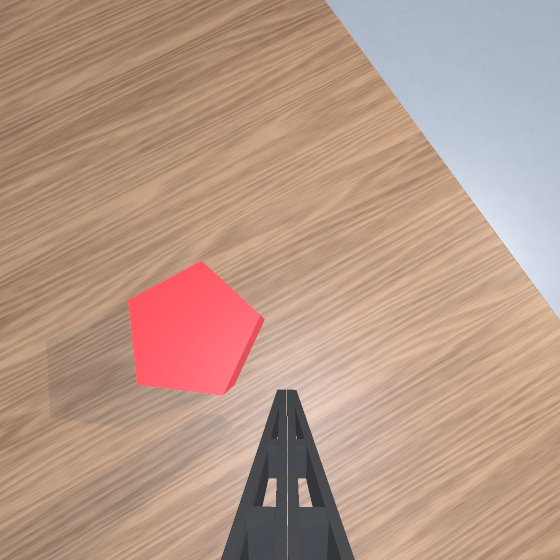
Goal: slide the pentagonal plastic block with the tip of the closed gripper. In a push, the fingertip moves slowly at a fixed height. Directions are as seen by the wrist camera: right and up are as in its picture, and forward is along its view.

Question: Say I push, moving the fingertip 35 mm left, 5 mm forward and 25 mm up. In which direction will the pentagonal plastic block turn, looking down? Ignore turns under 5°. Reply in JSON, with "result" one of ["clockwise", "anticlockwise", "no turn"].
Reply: {"result": "no turn"}

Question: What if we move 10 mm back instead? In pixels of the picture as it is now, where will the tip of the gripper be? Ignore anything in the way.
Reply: [287, 409]

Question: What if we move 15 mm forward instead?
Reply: [286, 385]

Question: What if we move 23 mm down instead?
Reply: [286, 455]

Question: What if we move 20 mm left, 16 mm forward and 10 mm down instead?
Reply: [242, 406]

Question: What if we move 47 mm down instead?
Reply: [286, 513]

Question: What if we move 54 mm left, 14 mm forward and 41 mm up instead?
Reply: [167, 297]
